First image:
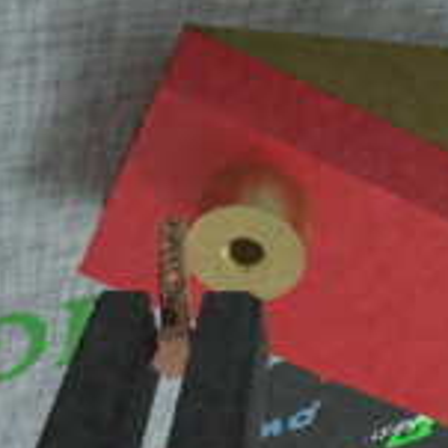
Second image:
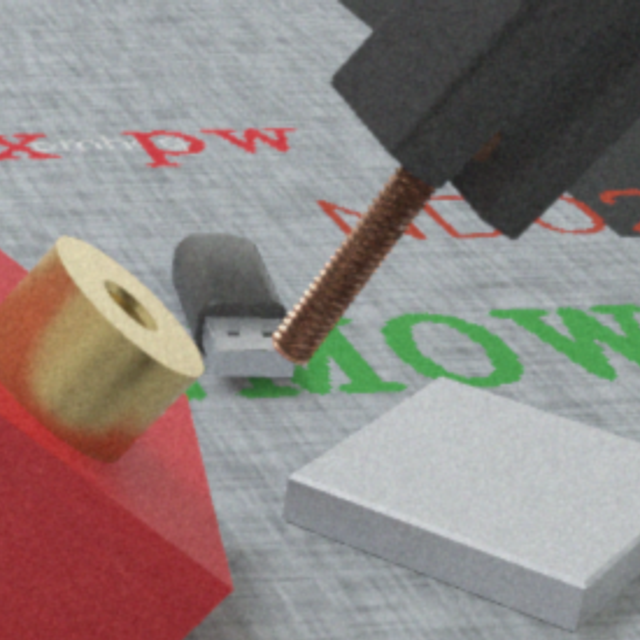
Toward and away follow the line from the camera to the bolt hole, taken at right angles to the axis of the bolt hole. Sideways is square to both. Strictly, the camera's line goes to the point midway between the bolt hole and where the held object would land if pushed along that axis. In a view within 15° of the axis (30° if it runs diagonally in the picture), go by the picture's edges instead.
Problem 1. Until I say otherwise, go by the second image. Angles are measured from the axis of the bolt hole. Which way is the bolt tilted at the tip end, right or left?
Right

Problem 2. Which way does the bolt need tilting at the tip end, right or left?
Left

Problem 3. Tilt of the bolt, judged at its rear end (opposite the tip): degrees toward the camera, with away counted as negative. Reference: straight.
10°

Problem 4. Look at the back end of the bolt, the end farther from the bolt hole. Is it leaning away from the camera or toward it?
Toward it

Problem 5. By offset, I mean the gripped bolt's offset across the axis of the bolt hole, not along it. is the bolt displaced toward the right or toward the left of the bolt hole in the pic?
toward the right
